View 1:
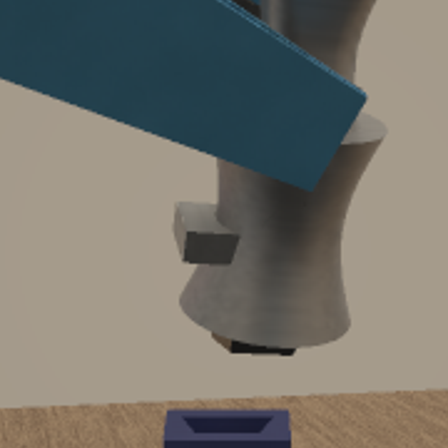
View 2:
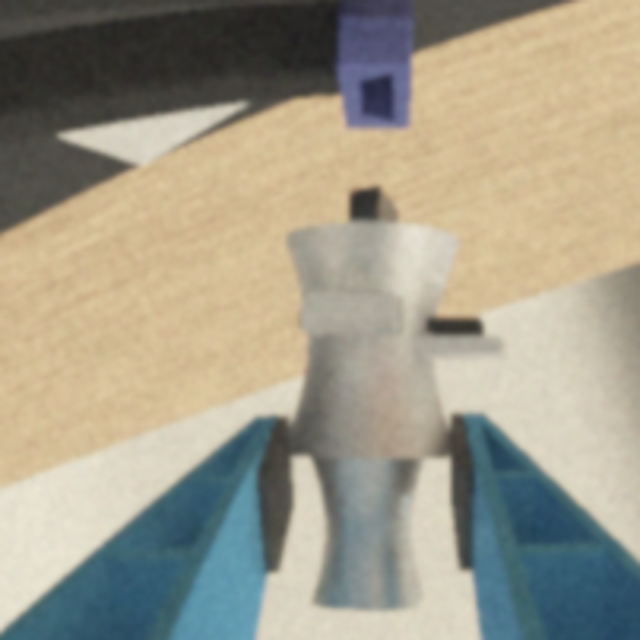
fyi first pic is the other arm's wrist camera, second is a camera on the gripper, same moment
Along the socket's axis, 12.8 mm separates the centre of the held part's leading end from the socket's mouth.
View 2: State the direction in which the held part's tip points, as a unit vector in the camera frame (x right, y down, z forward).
[0.01, -1.00, -0.02]
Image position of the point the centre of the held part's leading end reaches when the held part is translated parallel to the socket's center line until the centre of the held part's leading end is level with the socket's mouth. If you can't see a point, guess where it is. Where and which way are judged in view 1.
(258, 425)
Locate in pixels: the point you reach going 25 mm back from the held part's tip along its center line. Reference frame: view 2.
(370, 383)
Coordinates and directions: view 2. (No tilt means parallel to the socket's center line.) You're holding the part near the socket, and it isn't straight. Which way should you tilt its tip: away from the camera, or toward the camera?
away
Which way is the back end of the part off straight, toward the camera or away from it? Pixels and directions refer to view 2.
Away from the camera, by 8.0°.
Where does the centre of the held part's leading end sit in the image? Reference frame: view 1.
(259, 347)
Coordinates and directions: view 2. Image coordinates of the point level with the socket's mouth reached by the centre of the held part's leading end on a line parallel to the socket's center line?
(376, 113)
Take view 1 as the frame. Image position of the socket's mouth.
(227, 424)
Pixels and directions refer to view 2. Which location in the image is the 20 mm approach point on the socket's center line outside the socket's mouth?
(372, 236)
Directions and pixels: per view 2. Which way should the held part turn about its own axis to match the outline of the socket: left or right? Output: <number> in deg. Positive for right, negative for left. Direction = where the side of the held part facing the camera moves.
+10.0
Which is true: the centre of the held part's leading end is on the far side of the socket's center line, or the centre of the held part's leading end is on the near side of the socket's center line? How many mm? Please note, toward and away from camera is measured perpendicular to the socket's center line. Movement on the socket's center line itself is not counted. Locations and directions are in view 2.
4.6 mm to the far side
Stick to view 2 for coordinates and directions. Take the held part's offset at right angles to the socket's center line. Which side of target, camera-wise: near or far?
Far.
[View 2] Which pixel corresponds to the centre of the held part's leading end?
(373, 197)
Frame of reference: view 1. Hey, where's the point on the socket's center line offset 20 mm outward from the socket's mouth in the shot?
(226, 301)
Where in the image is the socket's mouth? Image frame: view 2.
(376, 98)
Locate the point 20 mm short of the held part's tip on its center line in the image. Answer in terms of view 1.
(280, 218)
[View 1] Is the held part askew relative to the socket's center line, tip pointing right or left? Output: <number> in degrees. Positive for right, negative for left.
-7.9
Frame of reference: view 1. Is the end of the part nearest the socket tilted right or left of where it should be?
left
